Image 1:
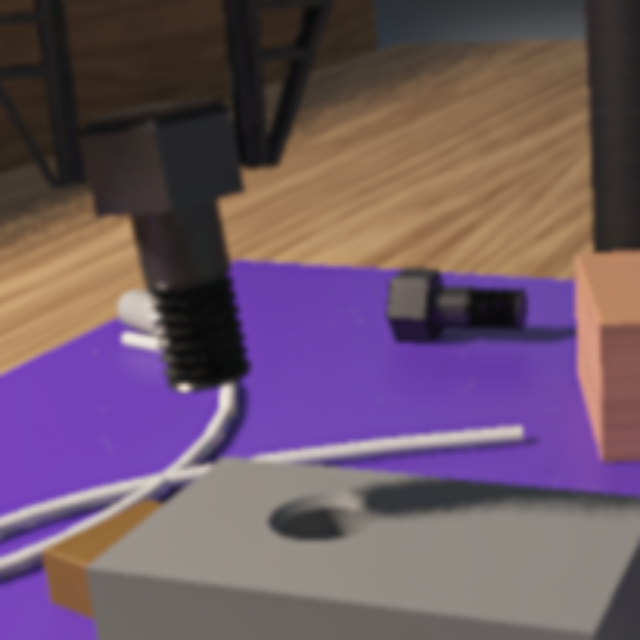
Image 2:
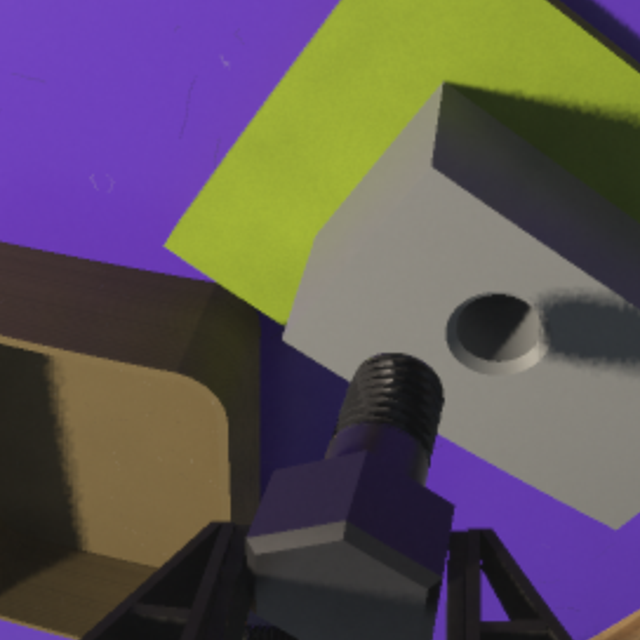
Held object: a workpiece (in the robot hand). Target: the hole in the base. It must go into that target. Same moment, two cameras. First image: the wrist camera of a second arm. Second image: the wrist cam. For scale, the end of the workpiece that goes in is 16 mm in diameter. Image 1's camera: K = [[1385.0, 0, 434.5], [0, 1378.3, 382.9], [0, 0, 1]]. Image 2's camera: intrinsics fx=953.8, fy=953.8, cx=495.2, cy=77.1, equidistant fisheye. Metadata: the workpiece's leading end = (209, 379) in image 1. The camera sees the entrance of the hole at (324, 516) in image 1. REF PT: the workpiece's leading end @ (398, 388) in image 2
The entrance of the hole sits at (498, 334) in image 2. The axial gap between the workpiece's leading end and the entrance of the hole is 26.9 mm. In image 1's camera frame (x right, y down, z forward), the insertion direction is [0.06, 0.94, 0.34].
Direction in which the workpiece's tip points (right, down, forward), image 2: [0.08, -0.31, 0.95]
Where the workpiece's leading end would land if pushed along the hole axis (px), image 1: (225, 514)

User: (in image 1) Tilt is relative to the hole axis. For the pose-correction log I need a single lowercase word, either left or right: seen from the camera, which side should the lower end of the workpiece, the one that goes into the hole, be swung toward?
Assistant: left

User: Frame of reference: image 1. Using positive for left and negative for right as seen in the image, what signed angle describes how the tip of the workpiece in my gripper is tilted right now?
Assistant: -5°
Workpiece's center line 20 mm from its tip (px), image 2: (376, 465)

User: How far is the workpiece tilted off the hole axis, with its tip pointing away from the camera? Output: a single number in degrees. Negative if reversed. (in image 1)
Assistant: -3

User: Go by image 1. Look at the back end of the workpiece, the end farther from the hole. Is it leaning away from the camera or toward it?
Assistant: Away
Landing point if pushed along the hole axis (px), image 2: (411, 298)

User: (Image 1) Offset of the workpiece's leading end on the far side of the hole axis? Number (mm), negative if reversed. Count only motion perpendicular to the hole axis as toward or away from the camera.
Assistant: 5.7

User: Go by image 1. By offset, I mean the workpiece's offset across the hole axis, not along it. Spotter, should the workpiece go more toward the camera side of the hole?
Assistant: Yes
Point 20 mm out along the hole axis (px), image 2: (498, 401)

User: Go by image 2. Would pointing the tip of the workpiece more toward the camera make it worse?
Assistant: No

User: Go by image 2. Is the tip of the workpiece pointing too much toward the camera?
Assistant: No
